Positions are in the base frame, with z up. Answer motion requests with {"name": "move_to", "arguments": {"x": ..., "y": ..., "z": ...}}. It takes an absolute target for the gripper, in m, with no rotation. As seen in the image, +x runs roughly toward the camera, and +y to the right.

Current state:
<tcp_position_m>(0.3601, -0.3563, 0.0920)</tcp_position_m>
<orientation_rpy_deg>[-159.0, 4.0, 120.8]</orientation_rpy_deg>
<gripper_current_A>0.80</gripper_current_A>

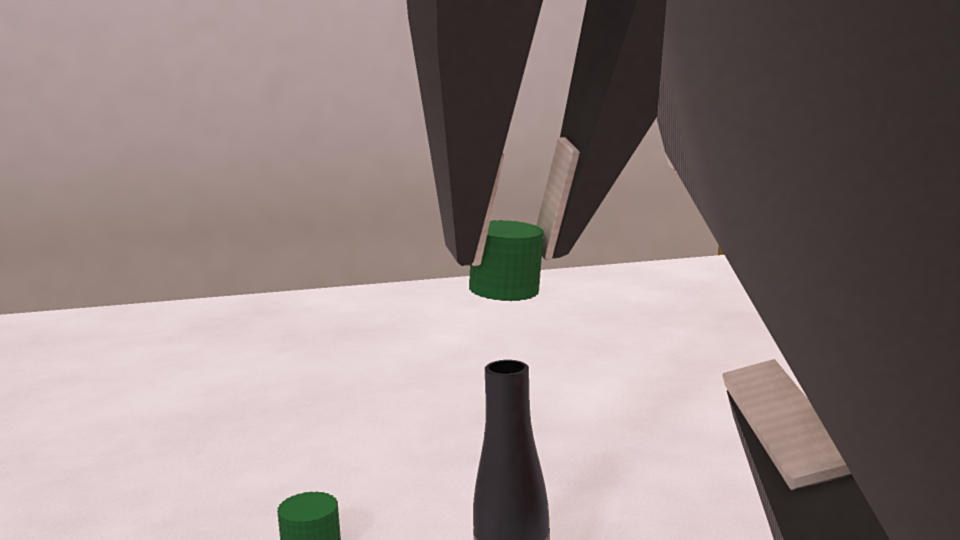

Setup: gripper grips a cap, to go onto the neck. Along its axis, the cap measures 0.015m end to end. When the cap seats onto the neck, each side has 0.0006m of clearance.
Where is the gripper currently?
(0.3601, -0.3563, 0.0920)
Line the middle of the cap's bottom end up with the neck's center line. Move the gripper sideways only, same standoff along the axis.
{"name": "move_to", "arguments": {"x": 0.3618, "y": -0.3561, "z": 0.0920}}
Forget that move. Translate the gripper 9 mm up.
{"name": "move_to", "arguments": {"x": 0.3601, "y": -0.3563, "z": 0.1010}}
